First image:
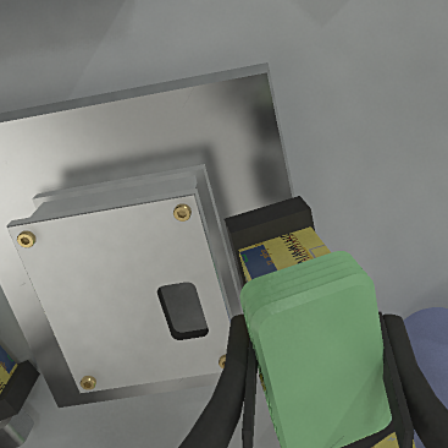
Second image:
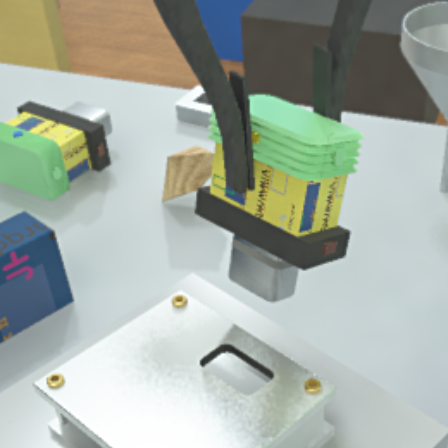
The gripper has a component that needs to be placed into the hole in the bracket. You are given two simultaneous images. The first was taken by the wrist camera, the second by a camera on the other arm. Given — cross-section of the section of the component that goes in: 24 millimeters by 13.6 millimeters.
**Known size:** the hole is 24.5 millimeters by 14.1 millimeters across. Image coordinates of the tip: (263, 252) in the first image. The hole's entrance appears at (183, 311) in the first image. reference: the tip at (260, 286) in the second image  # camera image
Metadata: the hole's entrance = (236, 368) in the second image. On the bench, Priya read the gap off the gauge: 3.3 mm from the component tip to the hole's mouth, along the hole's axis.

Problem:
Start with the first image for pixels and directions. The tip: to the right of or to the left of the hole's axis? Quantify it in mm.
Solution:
23.7 mm right
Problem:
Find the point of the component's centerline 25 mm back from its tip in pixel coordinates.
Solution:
(284, 292)
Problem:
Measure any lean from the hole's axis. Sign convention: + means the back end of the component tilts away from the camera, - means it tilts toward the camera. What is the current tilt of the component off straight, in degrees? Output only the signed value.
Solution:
-7.5
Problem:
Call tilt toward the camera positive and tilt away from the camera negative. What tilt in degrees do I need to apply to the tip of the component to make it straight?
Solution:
+7.5°
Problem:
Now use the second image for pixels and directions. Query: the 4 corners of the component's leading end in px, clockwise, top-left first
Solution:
(226, 278), (250, 270), (295, 295), (271, 303)
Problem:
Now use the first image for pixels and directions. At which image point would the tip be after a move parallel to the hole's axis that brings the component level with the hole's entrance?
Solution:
(263, 247)
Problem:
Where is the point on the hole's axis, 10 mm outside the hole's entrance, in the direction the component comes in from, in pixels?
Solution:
(178, 331)
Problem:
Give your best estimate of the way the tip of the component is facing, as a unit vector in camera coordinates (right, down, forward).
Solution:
[-0.28, -0.29, 0.91]
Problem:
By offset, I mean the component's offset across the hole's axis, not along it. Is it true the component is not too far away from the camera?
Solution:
Yes
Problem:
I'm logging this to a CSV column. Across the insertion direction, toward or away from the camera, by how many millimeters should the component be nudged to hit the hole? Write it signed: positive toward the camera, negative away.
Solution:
-31.7
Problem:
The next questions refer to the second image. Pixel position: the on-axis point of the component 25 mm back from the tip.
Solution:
(270, 221)
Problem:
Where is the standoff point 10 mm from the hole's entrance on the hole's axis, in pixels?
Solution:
(234, 346)
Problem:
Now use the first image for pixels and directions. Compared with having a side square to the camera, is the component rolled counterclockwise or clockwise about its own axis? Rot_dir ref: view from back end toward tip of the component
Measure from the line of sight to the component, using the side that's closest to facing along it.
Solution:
clockwise
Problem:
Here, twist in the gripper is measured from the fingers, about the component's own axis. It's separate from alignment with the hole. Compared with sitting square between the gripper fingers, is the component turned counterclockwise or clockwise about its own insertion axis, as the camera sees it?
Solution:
Counterclockwise
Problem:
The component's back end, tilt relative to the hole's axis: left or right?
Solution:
right
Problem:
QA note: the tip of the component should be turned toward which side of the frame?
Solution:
Right
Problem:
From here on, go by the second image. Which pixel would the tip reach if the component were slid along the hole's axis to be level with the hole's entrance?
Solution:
(261, 293)
